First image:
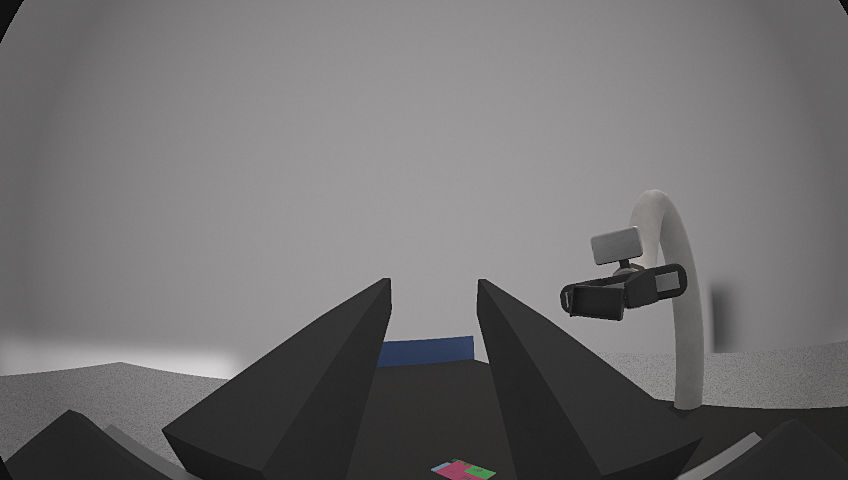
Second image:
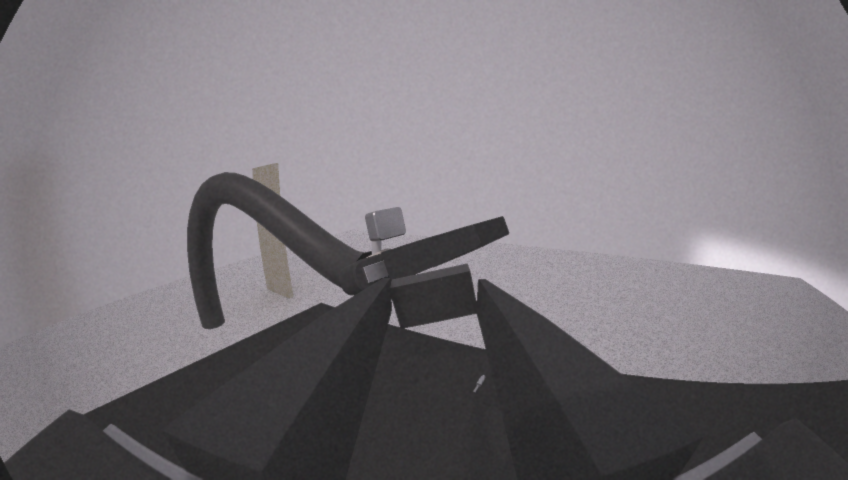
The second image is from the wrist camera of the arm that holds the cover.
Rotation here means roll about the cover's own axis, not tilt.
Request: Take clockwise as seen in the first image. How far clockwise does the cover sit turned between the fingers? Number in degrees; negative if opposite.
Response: 13

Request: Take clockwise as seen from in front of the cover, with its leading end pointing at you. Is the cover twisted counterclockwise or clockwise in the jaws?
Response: clockwise
